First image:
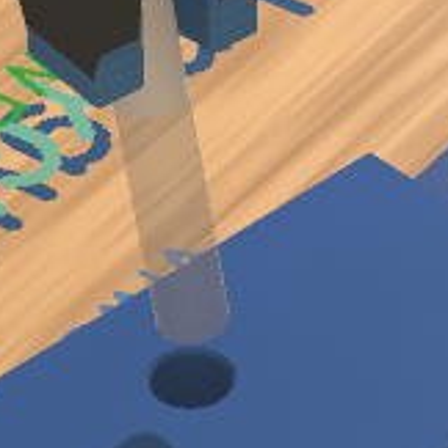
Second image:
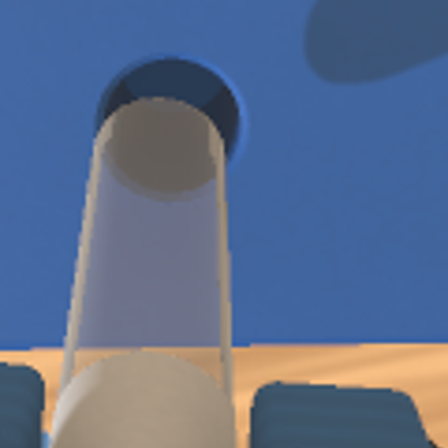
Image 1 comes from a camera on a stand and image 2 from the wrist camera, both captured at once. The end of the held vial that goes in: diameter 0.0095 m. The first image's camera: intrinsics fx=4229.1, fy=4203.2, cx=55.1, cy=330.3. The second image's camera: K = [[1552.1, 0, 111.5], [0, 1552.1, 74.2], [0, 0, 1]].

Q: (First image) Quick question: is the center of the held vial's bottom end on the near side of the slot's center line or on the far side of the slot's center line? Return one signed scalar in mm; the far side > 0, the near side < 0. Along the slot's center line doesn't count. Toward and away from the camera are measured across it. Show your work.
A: The first image: leading end at (194,325), slot at (190,377)
The second image: leading end at (159,152), slot at (171,127)
Let g be the gap along the axis, d the offset away from the first image's camera, and s the offset to the right in the first image
s ≈ 0.7 mm
In the first image it looks 6.7 mm out along the axis: 0.75 g + 0.67 d = 6.7
In the second image it looks -0.8 mm across the axis (right is positive): -0.6 d - 0.8 s = -0.8
Solving: g = 8.6 mm, d = 0.4 mm
Answer: +0.4
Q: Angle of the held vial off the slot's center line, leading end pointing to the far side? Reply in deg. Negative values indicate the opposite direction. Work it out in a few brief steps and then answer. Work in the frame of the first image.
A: If it were straight, the held vial would be seen about 49° from end-on
It's seen about 59° from end-on
Its tail end leans 59 - 49 = 10° to the far side, so its leading end points to the near side
Answer: -10
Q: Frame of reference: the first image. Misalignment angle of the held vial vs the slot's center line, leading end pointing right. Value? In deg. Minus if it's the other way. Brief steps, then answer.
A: Leading end at (194,325)
30 mm back along its center line: (155,124)
If it were straight, that would be at (186,143)
The difference has a component of 30.2 px left
At about 8.07 px/mm, that's 30.2 / 8.07 = 3.7 mm
Its tail end leans asin(3.7 / 30) = 7° that way, so its leading end points right
Answer: +7
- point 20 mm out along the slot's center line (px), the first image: (185,260)
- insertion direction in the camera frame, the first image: [0.05, 0.75, 0.66]
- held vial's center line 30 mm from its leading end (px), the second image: (146,388)
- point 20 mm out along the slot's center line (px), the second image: (169,195)
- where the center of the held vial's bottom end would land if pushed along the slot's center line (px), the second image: (161,125)
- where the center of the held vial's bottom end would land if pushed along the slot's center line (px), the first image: (196,375)
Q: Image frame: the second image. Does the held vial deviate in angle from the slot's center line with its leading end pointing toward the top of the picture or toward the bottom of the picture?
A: up
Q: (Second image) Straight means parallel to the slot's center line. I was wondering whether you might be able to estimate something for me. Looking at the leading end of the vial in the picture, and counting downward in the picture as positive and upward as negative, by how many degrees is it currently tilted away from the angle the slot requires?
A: -12°
